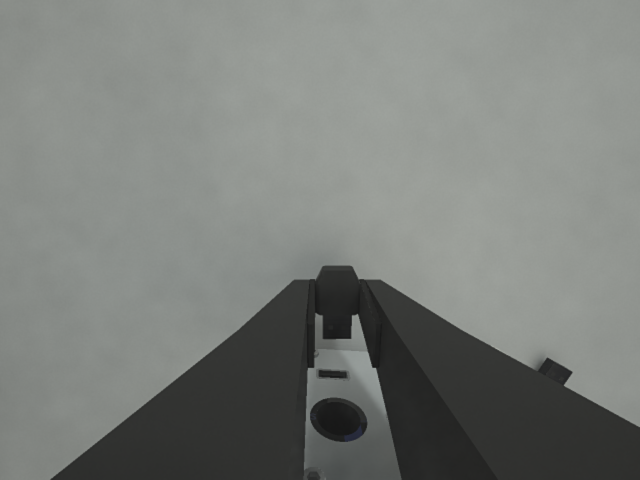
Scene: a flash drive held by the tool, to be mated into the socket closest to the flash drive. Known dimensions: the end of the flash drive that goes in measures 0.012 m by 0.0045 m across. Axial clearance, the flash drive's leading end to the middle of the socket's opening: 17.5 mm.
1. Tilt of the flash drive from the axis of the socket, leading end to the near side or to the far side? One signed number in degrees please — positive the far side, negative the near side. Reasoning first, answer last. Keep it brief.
Leading end at (336, 336)
30 mm back along its center line: (337, 270)
If it were straight, that would be at (343, 267)
The difference has a component of 2.2 px to the near side
At about 0.58 px/mm, that's 2.2 / 0.58 = 3.8 mm
Its tail end leans asin(3.8 / 30) = 7° that way, so its leading end points to the far side
So: 7
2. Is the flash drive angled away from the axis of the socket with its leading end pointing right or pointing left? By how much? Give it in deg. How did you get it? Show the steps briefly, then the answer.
Leading end at (336, 336)
30 mm back along its center line: (337, 270)
If it were straight, that would be at (343, 267)
The difference has a component of 5.1 px left
At about 2.48 px/mm, that's 5.1 / 2.48 = 2.1 mm
Its tail end leans asin(2.1 / 30) = 4° that way, so its leading end points right
So: right, 4 degrees
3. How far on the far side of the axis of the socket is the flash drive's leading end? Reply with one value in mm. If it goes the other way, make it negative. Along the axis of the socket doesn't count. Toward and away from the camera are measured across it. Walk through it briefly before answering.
Leading end at (336, 336), socket at (332, 374)
Gap along the axis ≈ 17.5 mm
Pushed straight in, it lands at (333, 374)
Its miss has a component of 0.0 px to the near side
Scale that way ≈ 1.39 px/mm
Offset = 0.0 / 1.39 = 0.0 mm
So: 0.0
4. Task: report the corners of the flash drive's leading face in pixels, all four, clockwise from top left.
(322, 333), (350, 333), (351, 339), (322, 339)
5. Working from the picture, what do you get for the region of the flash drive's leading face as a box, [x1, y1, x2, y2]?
[322, 333, 351, 339]
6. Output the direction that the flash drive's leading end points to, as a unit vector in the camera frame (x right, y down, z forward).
[0.00, 0.97, 0.25]
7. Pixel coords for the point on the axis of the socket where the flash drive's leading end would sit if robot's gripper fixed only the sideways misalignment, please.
(336, 336)
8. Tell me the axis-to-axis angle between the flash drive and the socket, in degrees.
8 degrees
